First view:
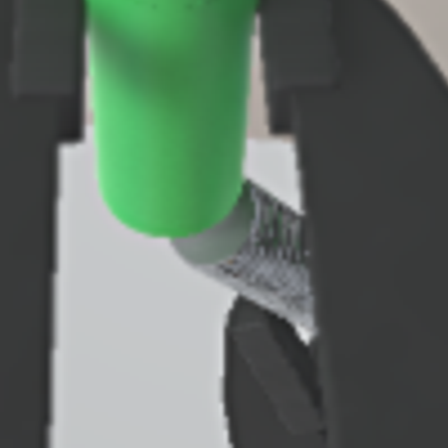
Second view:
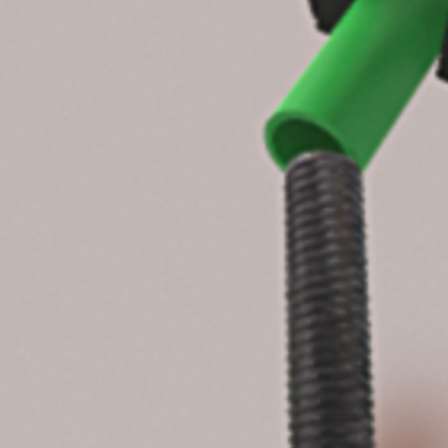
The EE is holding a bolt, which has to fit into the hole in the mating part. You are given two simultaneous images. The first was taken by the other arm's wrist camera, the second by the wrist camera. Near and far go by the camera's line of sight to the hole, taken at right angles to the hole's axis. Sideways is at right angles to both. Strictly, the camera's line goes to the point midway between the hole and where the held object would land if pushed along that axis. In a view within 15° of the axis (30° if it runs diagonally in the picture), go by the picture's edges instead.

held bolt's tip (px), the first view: [211, 217]
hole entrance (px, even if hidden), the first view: [170, 172]
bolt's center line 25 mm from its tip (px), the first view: [299, 271]
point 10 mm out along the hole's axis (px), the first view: [170, 215]
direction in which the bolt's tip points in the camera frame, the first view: [-0.39, -0.42, -0.82]
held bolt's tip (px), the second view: [323, 173]
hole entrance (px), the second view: [311, 154]
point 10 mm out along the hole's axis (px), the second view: [281, 197]
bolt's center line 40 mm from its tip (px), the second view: [331, 421]
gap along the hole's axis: 5.2 mm
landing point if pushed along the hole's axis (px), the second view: [338, 151]
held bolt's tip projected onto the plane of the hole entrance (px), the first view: [212, 194]
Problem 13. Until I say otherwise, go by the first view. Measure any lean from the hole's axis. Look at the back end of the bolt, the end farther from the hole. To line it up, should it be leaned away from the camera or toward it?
Toward it
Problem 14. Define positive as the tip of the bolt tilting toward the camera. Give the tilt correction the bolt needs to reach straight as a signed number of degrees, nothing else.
-11
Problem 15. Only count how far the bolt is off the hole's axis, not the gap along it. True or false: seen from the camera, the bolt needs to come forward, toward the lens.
False
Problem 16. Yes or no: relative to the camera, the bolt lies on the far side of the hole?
No
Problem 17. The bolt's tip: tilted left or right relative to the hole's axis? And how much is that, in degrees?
left, 27°
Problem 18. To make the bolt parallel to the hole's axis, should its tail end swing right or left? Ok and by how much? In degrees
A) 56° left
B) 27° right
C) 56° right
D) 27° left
D
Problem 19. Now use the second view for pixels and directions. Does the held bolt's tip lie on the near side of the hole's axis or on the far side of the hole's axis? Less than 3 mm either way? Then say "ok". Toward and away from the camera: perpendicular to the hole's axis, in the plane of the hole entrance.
near side
